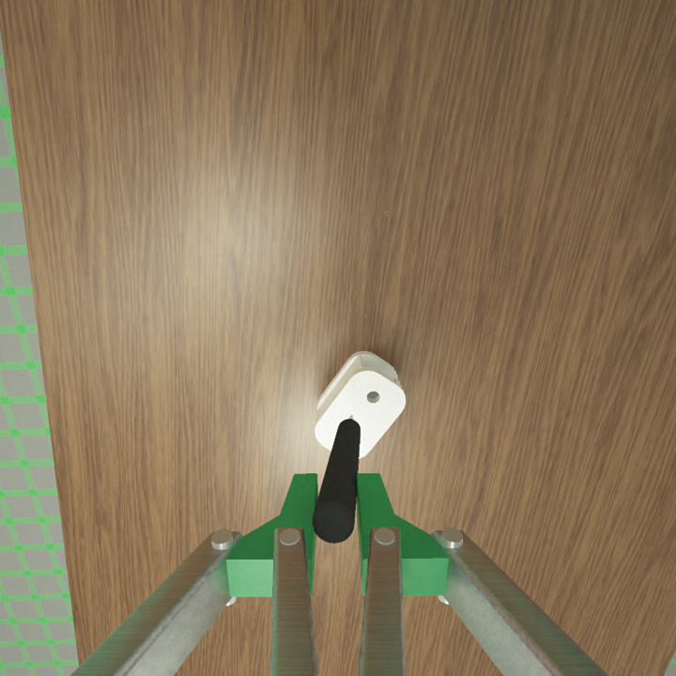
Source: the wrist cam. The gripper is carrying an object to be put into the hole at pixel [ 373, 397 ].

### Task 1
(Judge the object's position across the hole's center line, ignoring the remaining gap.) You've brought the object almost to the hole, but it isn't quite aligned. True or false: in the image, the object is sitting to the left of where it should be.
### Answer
True
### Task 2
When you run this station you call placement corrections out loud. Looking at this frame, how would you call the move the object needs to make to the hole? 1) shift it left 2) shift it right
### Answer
2
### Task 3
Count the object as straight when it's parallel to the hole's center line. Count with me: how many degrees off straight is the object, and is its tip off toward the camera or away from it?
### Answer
14 degrees, away from the camera.
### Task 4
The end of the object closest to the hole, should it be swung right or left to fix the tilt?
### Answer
It should be swung left.
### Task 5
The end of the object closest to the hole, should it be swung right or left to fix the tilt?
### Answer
It should be swung left.
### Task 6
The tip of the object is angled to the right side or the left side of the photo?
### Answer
It is angled to the right side.
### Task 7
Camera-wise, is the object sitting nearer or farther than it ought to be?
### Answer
farther
